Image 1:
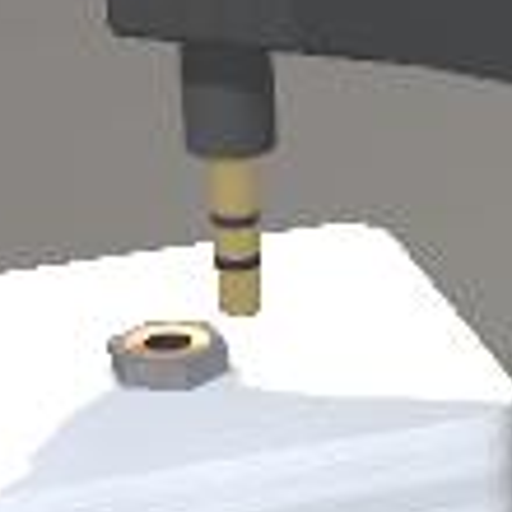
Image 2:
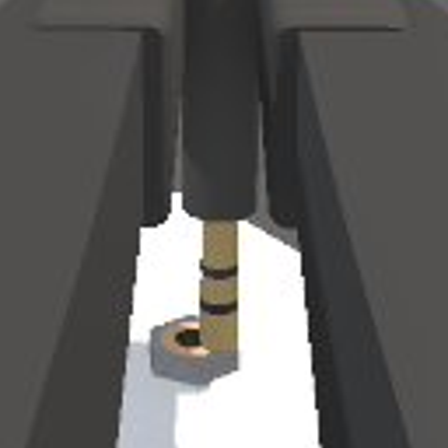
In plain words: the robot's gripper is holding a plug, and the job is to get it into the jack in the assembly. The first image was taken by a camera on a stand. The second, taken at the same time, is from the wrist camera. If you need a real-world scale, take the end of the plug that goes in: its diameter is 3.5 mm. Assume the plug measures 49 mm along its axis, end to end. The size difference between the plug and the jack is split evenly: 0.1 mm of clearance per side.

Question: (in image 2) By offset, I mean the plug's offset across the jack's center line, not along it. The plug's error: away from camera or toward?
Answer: Toward the camera.
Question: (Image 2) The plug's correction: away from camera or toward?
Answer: Away from the camera.
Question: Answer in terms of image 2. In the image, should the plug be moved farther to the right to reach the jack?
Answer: No
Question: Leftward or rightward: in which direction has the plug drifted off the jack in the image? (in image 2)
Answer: Rightward
